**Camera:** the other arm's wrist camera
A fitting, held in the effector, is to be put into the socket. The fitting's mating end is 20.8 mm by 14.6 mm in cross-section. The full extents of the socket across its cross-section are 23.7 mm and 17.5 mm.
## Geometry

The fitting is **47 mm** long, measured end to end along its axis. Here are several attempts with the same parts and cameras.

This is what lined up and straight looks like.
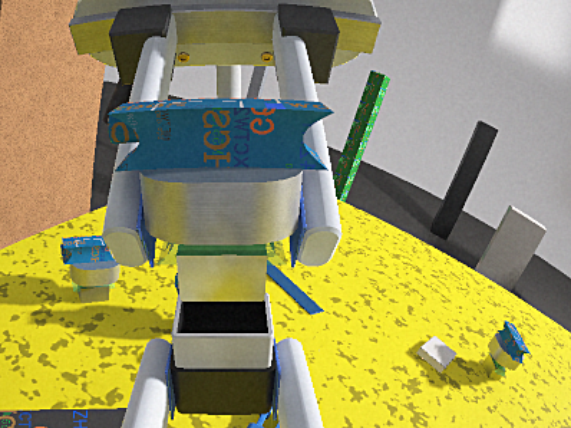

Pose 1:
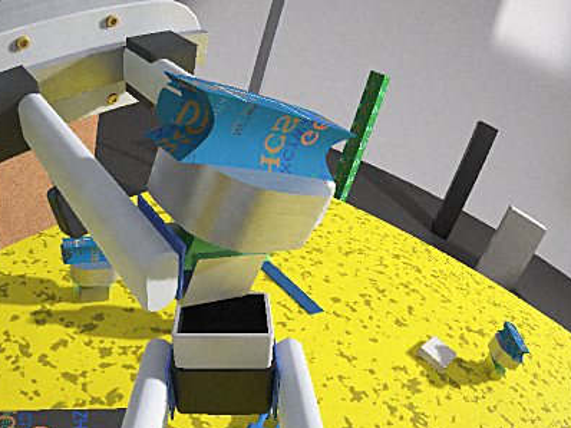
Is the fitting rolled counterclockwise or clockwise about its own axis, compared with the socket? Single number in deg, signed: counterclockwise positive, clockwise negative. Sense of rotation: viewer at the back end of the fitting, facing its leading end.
38
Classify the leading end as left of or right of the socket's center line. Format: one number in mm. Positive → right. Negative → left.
-5.9
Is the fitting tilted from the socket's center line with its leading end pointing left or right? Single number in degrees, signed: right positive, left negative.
-20
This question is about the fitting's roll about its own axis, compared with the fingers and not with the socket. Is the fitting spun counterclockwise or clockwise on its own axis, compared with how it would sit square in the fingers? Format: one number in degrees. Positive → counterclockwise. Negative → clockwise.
-4
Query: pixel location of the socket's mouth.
[223, 312]

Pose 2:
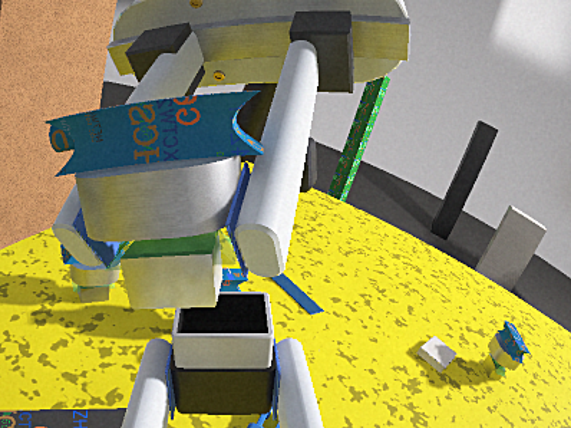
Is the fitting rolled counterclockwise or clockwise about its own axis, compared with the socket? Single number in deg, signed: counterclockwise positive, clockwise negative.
-5
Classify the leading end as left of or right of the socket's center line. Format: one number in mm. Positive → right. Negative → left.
-11.3
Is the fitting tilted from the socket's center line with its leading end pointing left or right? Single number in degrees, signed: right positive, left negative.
4
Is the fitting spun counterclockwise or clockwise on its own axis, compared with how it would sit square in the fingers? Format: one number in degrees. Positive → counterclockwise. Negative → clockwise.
13
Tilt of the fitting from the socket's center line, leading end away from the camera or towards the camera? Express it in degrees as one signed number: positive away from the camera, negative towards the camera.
-7
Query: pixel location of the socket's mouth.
[223, 312]

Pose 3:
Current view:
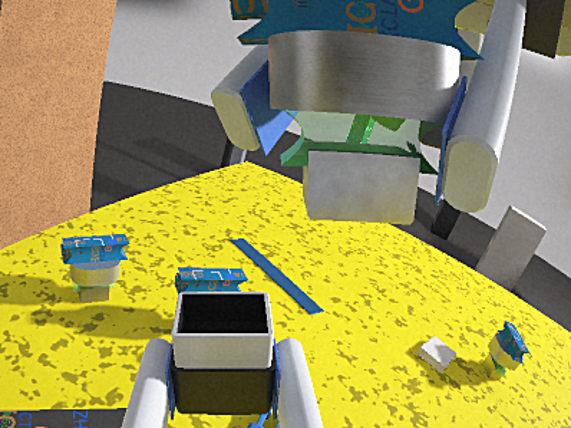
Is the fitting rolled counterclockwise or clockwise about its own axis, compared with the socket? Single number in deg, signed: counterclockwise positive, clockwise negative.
-6
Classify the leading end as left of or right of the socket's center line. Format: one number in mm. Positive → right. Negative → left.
29.0
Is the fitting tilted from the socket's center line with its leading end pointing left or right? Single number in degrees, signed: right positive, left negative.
4
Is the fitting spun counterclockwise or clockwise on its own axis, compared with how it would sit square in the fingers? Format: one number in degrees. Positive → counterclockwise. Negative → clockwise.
31
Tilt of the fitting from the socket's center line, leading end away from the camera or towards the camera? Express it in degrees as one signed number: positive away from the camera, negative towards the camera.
-6
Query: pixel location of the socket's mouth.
[223, 312]
